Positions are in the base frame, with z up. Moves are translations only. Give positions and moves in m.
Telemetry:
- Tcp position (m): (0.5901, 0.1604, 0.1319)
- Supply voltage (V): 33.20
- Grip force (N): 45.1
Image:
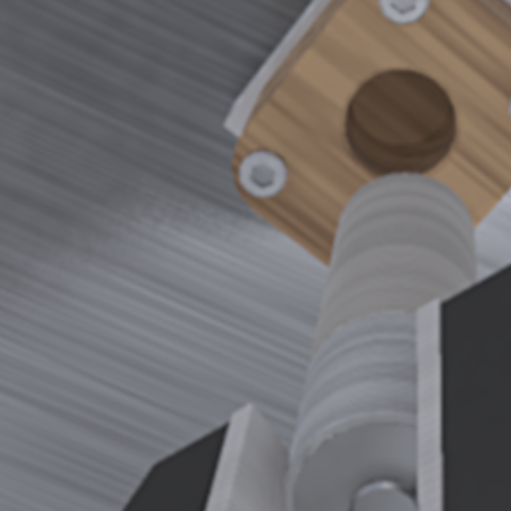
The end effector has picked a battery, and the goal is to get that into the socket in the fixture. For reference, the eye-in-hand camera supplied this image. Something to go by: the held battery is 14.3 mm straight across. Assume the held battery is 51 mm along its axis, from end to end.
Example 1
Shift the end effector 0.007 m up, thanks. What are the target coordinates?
(0.5901, 0.1604, 0.1389)
